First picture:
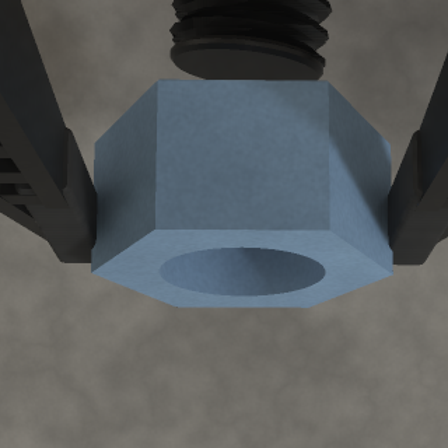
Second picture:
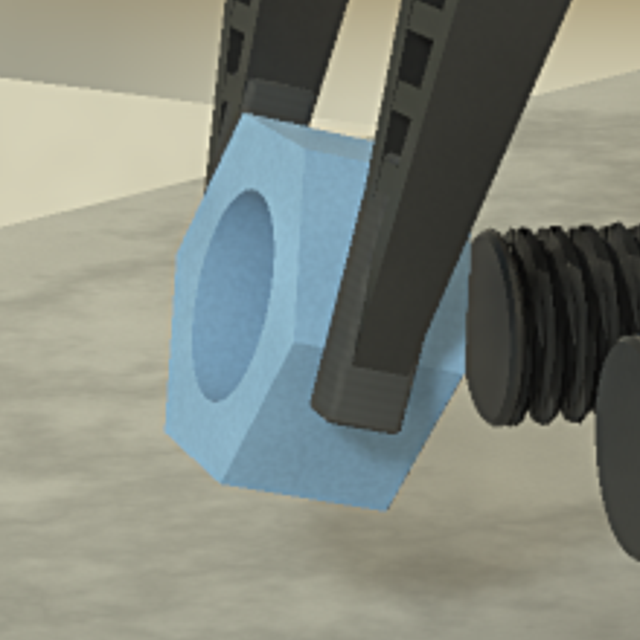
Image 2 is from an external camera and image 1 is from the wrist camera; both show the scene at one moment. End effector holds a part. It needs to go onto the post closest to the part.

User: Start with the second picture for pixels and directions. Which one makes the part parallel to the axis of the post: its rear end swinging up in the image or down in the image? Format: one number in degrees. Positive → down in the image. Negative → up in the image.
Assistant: 13

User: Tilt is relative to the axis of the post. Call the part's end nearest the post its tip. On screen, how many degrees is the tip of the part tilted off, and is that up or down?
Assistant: 13°, down

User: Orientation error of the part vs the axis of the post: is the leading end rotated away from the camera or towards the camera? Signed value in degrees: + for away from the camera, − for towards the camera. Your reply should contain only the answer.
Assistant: 9

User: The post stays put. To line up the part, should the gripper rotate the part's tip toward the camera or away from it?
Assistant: Rotate the tip 9° toward the camera.

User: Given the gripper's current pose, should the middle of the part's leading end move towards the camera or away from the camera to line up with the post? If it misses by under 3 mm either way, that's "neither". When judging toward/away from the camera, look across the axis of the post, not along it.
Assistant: neither

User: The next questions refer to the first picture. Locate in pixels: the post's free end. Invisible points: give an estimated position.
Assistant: (246, 70)

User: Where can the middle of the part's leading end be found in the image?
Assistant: (242, 142)

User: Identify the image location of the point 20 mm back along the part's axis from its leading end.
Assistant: (242, 271)

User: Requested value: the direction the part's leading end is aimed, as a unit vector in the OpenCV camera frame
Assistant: [0.00, -0.99, 0.14]

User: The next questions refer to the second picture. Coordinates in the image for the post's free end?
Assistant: (484, 328)

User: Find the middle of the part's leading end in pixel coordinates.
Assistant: (396, 327)

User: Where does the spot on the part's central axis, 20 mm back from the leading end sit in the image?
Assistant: (235, 296)

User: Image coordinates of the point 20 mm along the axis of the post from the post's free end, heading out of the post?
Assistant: (315, 337)

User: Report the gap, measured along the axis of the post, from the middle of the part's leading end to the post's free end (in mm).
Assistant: 10.6 mm

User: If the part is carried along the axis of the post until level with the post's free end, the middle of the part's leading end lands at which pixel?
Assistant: (485, 322)

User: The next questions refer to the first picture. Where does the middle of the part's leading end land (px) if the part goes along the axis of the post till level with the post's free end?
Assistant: (250, 69)

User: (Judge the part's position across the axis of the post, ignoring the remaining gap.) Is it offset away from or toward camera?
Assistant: Toward
